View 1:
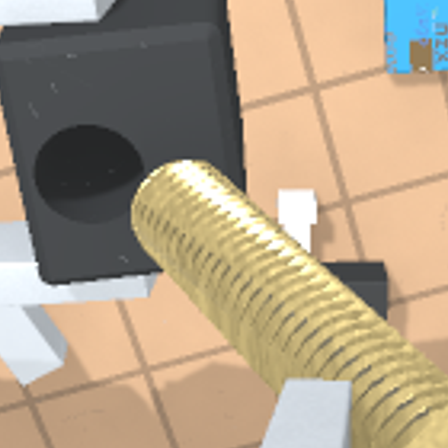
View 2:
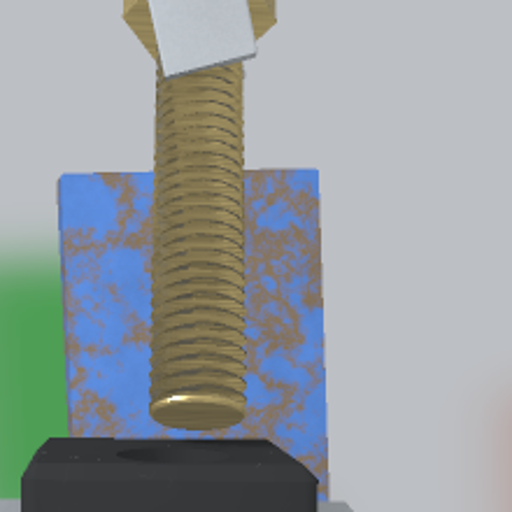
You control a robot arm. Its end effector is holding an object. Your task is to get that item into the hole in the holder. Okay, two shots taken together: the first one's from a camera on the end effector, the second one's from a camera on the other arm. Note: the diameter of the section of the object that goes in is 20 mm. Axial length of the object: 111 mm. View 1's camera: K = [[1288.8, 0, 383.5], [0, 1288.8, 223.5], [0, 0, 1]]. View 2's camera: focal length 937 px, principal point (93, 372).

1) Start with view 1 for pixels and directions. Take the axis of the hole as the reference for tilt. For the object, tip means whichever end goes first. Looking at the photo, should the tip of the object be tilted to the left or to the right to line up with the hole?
To the right.
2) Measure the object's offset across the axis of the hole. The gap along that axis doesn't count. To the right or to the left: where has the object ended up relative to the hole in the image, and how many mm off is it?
To the right, 16.9 mm
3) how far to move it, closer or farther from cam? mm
closer, 1.7 mm
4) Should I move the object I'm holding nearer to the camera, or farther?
I should move it nearer.
